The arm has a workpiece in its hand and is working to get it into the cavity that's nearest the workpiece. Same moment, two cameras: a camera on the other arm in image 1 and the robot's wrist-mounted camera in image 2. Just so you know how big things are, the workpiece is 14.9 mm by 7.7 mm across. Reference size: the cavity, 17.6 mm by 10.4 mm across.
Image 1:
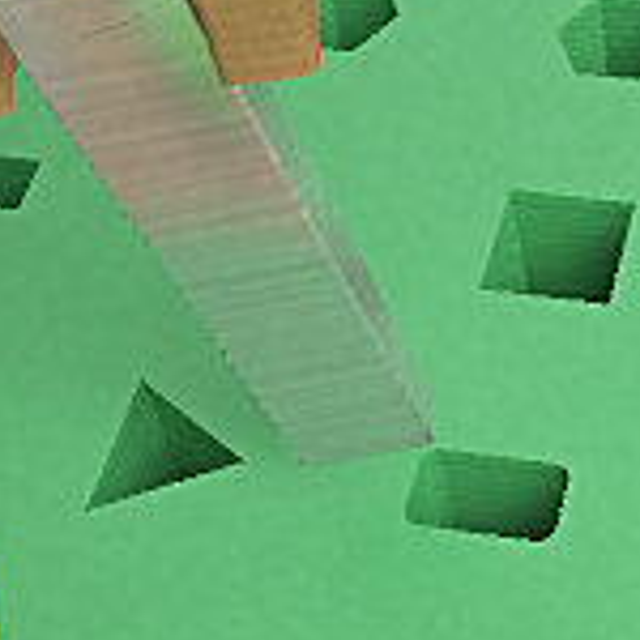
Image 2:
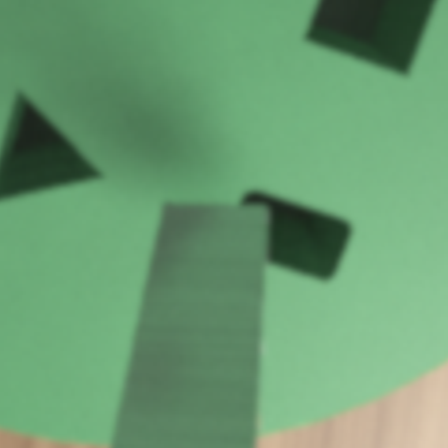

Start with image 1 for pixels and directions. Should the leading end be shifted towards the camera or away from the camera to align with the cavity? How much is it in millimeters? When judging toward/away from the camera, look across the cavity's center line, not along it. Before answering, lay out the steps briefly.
Image 1: leading end at (366, 425), cavity at (487, 494)
Image 2: leading end at (214, 228), cavity at (289, 235)
Let g be the gap along the axis, d the offset away from image 1's camera, and s the offset to the right in image 1
s ≈ -10.9 mm
In image 1 it looks 10.4 mm out along the axis: 0.55 g + 0.83 d + 0.04 s = 10.4
In image 2 it looks -4.4 mm out along the axis: 0.28 g - 0.94 d + 0.18 s = -4.4
Solving: g = 10.9 mm, d = 5.8 mm
So: 5.8 mm towards
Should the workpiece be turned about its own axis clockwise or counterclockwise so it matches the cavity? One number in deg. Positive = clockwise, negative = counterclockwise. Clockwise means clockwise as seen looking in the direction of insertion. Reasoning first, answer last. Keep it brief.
Across its leading end, its midline runs from (299, 437) to (432, 413)
Matched to the cavity, that would run from (302, 418) to (430, 433)
So it's rolled about 18° counterclockwise
So: 18
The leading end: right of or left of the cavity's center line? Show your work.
Leading end at (366, 425), cavity at (487, 494)
Gap along the axis ≈ 10.8 mm
Pushed straight in, it lands at (382, 479)
Its miss has a component of 97.2 px left
Scale that way ≈ 8.9 px/mm
Offset = 97.2 / 8.9 = 10.9 mm
So: left
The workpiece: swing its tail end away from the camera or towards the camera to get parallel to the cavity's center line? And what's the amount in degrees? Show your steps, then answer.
Leading end at (366, 425)
50 mm back along its center line: (223, 191)
If it were straight, that would be at (271, 113)
The difference has a component of 58.1 px towards the camera
At about 8.08 px/mm, that's 58.1 / 8.08 = 7.2 mm
Its tail end leans asin(7.2 / 50) = 8° that way, so its leading end points away from the camera
So: 8° away
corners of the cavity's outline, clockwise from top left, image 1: (424, 446), (572, 466), (552, 544), (399, 522)
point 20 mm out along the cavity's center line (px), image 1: (463, 391)
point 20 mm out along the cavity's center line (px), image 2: (303, 274)
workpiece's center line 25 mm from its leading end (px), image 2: (204, 309)
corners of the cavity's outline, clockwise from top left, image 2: (245, 185), (356, 222), (332, 284), (222, 249)
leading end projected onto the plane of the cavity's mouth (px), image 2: (211, 209)
